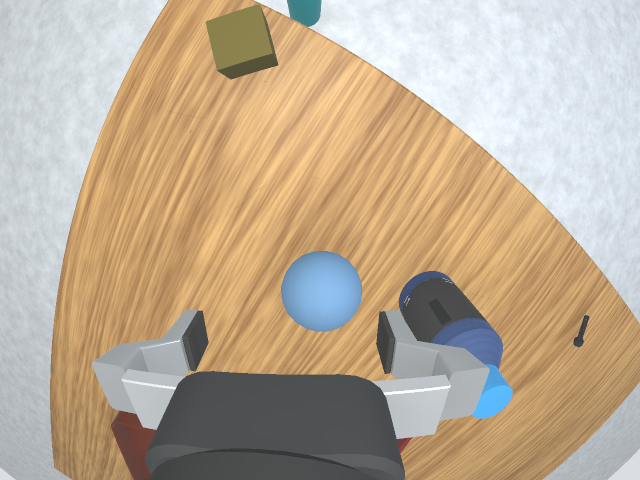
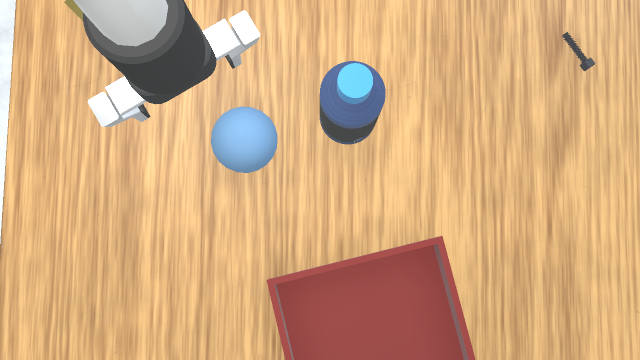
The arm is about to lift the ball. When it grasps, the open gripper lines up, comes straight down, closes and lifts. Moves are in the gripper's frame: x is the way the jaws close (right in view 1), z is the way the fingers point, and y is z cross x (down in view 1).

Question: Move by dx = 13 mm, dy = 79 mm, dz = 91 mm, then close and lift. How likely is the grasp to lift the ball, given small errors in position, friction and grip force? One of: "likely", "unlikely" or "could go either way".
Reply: unlikely

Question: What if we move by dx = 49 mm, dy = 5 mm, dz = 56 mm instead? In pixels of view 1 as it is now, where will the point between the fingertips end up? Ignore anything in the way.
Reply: [381, 280]

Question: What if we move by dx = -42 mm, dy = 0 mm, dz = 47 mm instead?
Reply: [221, 280]

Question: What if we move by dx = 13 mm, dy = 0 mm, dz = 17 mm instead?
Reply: [320, 309]

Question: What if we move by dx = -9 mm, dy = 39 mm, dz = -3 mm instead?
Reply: [274, 398]
